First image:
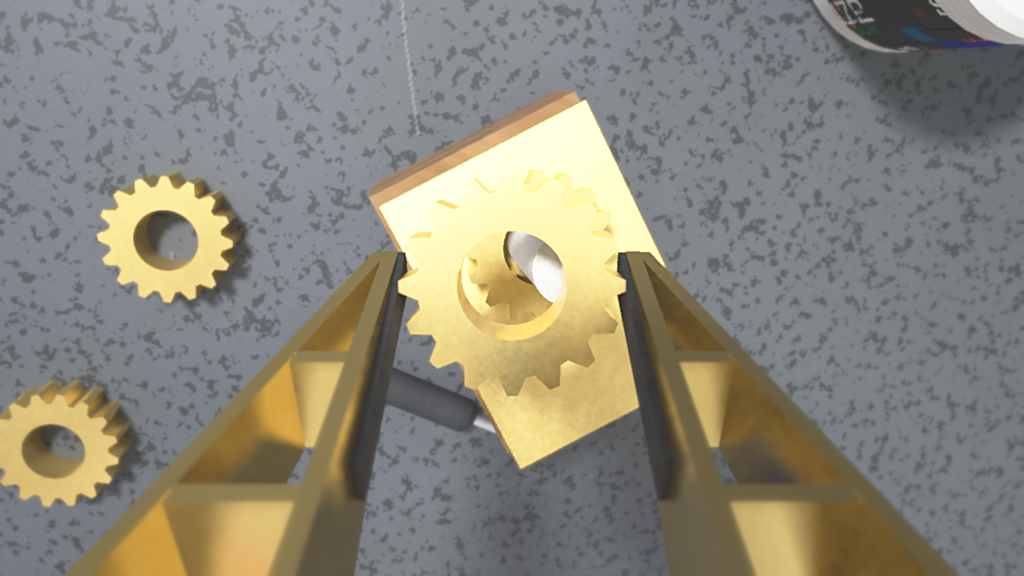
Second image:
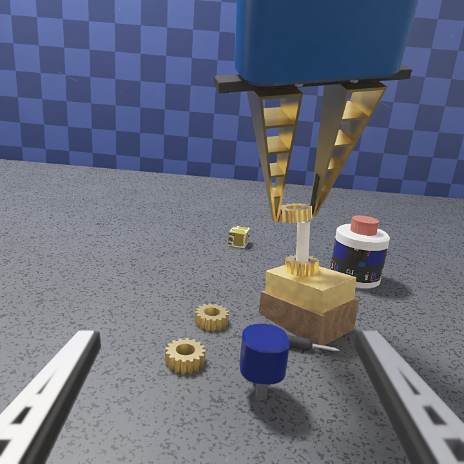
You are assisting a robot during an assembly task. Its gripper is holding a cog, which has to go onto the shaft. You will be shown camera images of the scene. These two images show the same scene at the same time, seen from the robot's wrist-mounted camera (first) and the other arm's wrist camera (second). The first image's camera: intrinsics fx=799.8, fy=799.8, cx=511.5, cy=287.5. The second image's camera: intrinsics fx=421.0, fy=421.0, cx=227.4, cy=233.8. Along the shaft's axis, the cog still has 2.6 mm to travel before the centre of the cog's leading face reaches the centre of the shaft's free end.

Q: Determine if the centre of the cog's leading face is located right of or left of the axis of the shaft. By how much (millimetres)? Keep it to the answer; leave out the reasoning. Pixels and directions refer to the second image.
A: Left, 6.8 mm
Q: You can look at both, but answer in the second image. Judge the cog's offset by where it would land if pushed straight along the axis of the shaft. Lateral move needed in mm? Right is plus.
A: 6.8 mm
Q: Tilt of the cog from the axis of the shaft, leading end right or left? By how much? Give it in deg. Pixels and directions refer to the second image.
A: Right, 4°
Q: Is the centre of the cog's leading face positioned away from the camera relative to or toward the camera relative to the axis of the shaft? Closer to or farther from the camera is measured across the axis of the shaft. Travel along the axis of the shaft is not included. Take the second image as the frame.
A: Toward
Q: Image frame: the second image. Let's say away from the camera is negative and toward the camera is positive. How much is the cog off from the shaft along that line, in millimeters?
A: +3.4 mm
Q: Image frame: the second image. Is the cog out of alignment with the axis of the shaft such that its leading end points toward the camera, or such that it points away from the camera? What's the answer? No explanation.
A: Away
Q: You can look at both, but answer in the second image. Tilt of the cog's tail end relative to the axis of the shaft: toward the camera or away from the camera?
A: Toward
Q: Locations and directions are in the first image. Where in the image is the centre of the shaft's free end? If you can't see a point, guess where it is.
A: (569, 269)
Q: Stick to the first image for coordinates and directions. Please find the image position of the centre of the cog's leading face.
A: (511, 275)
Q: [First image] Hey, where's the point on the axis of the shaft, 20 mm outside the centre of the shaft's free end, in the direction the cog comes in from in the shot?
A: (599, 292)
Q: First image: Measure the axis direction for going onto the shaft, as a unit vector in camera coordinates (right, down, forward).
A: [-0.09, -0.14, 0.99]
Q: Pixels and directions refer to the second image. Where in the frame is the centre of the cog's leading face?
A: (294, 218)
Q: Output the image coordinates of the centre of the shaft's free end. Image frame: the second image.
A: (303, 221)
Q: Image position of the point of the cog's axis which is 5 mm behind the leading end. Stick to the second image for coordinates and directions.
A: (294, 212)
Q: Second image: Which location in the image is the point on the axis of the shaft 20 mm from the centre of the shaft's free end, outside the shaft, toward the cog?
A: (304, 195)
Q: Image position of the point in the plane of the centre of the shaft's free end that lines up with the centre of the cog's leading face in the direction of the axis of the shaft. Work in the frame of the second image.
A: (294, 222)
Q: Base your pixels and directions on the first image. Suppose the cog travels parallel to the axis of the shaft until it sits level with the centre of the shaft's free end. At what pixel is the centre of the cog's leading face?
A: (510, 273)
